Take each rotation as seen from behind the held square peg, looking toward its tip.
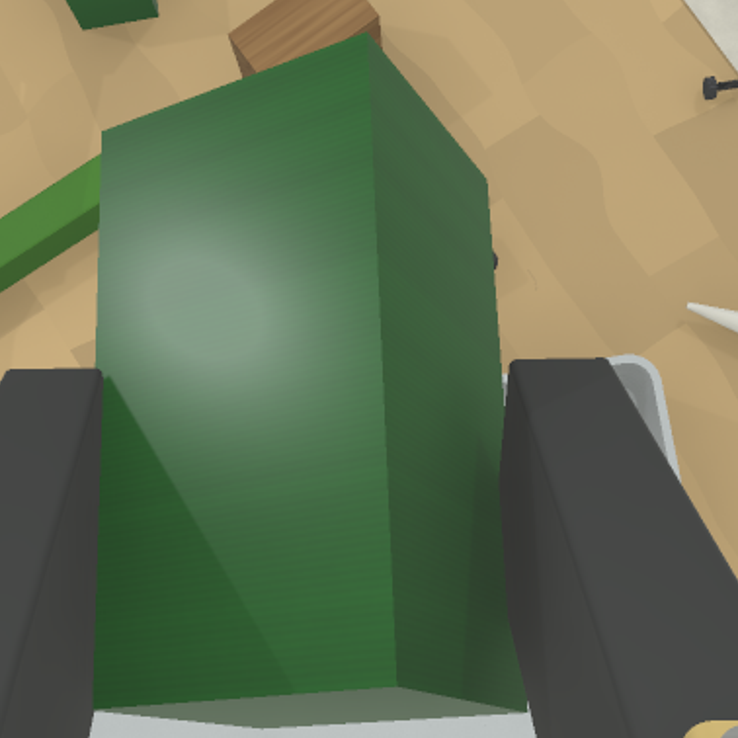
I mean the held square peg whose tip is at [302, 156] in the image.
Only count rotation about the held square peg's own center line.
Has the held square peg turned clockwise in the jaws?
No
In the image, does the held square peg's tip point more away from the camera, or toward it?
Away
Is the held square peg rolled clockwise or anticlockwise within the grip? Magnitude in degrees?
29 degrees anticlockwise
